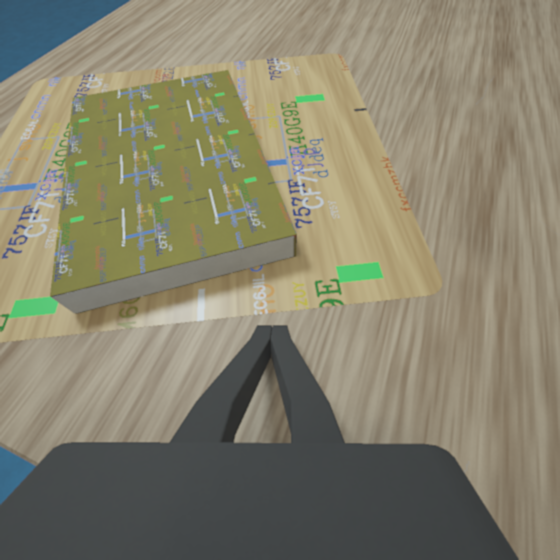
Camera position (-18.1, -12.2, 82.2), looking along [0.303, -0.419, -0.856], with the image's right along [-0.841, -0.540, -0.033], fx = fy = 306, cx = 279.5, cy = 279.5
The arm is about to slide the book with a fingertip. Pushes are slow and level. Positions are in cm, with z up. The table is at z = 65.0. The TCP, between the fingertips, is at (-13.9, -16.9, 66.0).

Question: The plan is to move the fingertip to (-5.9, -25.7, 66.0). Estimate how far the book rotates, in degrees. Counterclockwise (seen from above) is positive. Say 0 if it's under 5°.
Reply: 16

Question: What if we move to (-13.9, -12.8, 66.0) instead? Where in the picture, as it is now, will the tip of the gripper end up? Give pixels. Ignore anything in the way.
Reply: (227, 399)

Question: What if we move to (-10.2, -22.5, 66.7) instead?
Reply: (271, 232)

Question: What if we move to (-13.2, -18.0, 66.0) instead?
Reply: (273, 313)

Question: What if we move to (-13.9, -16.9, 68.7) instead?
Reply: (269, 314)

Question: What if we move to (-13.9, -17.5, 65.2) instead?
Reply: (278, 331)
